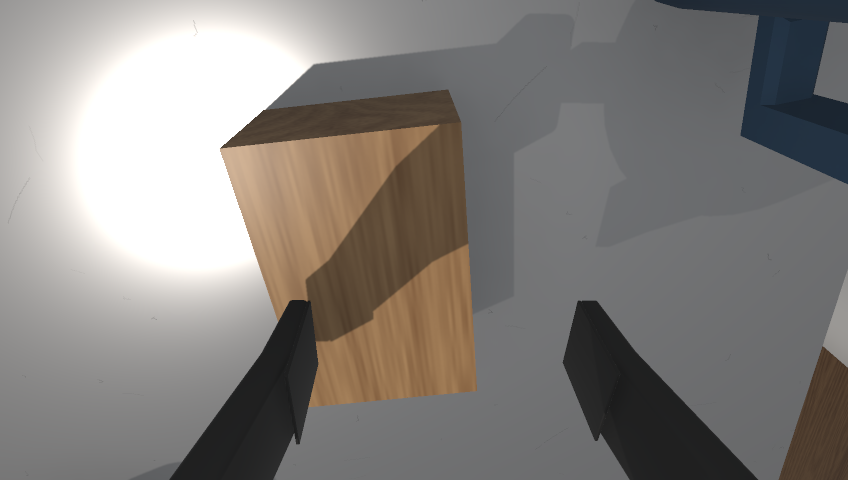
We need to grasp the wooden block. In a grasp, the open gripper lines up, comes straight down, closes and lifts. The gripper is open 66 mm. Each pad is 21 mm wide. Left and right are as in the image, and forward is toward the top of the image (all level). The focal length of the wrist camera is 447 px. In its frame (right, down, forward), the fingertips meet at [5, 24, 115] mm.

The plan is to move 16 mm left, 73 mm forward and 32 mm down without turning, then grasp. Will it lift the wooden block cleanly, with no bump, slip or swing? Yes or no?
No

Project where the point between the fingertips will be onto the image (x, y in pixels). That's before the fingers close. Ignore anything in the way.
[373, 8]

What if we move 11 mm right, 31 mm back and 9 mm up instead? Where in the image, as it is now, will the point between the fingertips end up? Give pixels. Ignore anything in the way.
[484, 441]

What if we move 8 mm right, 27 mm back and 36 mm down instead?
[458, 323]

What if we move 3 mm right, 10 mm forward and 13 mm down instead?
[452, 272]

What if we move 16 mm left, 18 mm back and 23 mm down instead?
[387, 327]

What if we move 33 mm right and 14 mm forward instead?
[580, 285]

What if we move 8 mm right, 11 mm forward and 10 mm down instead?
[472, 274]
